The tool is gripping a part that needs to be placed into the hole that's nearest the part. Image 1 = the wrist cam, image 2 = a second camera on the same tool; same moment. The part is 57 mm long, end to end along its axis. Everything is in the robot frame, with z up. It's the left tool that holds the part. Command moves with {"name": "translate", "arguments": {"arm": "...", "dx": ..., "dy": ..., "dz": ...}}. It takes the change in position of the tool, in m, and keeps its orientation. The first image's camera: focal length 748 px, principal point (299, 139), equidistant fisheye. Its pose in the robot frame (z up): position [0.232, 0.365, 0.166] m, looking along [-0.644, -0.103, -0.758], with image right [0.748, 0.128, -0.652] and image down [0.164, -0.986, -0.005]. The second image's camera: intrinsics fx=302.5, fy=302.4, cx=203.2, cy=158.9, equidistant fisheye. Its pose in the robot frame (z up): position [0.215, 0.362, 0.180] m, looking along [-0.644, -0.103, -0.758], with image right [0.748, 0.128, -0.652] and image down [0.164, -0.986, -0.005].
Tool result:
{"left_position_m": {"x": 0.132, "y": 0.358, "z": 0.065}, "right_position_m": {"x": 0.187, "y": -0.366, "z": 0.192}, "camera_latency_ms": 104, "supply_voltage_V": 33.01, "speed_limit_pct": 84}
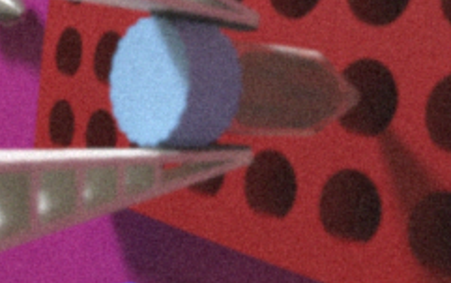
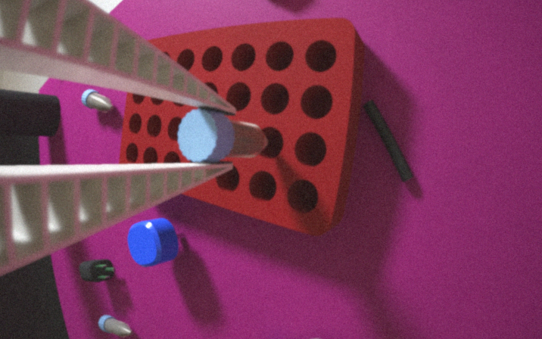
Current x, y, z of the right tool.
{"x": 0.187, "y": -0.366, "z": 0.192}

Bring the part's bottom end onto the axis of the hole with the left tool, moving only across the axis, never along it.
{"name": "translate", "arguments": {"arm": "left", "dx": 0.000, "dy": 0.000, "dz": 0.000}}

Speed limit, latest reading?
84%
